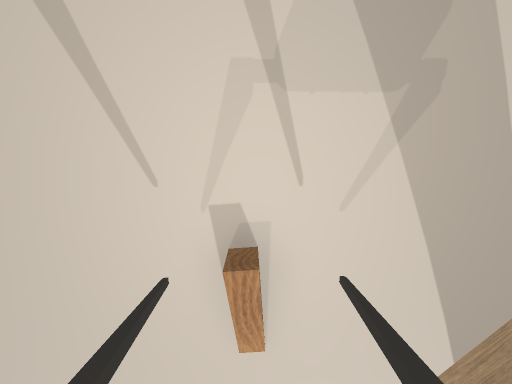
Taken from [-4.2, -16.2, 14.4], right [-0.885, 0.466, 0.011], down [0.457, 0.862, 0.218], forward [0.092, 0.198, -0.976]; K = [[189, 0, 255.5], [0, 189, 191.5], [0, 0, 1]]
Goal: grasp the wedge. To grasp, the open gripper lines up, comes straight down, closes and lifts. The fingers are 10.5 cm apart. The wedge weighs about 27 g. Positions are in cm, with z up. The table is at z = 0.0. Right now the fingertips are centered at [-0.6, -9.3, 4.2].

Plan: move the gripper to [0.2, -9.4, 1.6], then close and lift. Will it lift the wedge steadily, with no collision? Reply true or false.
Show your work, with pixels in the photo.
Open fingertips: [174, 259] and [313, 258]
Their height above the table: 1.6 cm
Way in: clear.
The fingers overlap it by 1.5 cm from their tips.
Width at the pads: 2.4 cm
Once gripped, the pads press on it head-on.
Weight: about 27 g
Center of mass: [246, 296], 3.8 cm horizontally from the middle of where it's gripped
The pads can hold that.
Answer: true

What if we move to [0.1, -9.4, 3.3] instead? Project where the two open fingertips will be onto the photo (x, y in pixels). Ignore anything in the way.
[164, 273] and [323, 272]

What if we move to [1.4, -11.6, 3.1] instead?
[132, 254] and [291, 252]

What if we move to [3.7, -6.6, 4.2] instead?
[137, 338] and [295, 336]

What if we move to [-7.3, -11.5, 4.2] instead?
[247, 199] and [434, 198]

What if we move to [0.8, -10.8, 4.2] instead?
[135, 271] and [308, 269]
